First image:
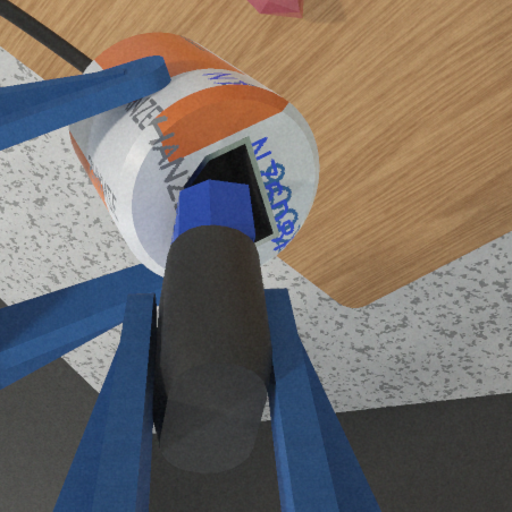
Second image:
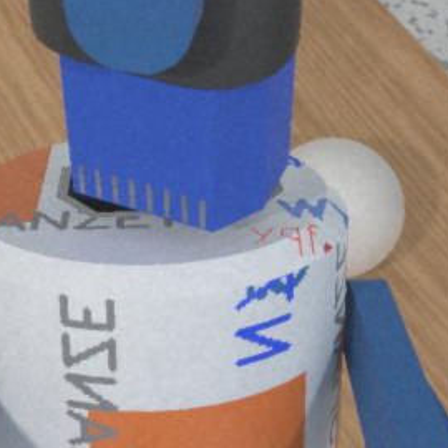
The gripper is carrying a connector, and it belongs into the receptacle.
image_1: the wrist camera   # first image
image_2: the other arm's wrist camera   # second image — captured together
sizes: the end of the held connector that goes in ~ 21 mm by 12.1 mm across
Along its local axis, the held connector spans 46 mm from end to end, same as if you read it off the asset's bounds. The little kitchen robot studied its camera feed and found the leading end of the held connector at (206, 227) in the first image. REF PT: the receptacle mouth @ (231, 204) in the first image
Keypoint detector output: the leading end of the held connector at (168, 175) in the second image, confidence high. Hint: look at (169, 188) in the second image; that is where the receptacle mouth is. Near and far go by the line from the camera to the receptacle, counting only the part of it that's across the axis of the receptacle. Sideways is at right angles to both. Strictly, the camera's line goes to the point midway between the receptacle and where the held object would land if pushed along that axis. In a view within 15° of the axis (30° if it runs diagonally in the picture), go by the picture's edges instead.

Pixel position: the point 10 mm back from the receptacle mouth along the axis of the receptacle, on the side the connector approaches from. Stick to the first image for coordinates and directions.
(252, 226)

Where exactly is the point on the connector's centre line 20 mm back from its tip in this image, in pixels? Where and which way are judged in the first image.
(208, 295)

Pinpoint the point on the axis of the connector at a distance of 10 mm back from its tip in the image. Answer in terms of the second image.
(165, 94)

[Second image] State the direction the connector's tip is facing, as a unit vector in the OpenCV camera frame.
[0.02, 0.77, 0.64]

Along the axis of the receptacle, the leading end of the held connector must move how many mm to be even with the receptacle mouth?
4 mm

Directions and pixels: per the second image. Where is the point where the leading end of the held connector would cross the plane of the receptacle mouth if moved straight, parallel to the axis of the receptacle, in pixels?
(168, 213)

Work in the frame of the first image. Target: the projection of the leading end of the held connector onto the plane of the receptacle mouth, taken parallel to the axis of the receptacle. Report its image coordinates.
(198, 218)

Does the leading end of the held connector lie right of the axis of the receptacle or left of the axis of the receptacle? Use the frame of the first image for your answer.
left

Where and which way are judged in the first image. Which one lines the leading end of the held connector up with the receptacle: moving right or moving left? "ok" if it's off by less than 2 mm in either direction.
right

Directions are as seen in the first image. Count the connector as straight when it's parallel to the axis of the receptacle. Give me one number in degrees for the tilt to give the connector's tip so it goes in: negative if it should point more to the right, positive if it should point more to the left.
+19°

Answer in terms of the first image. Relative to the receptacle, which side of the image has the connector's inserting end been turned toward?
Right

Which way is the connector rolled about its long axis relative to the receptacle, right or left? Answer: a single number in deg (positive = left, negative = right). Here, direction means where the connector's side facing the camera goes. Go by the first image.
-26
